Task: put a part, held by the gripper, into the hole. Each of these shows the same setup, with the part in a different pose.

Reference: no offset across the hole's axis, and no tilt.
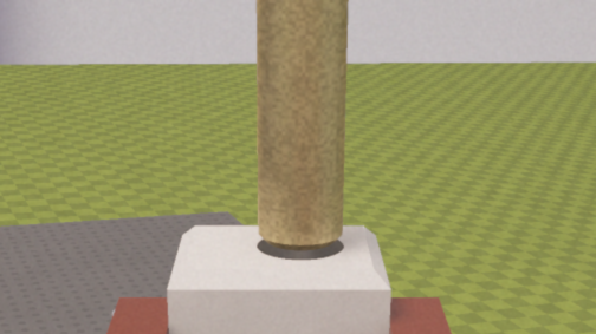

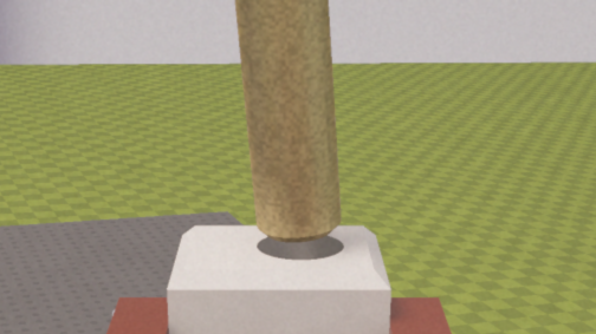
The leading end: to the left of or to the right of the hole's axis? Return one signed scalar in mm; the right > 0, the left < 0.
-0.1
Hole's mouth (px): (300, 245)

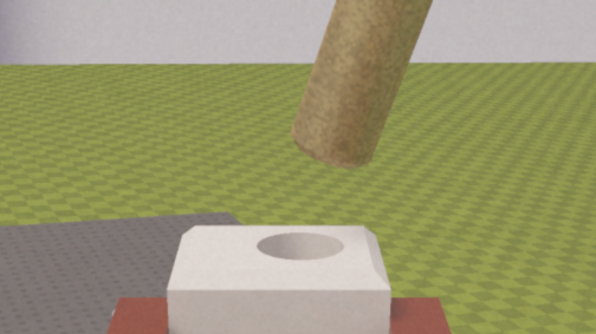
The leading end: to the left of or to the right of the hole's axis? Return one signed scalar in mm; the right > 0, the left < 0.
4.1
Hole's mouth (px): (300, 245)
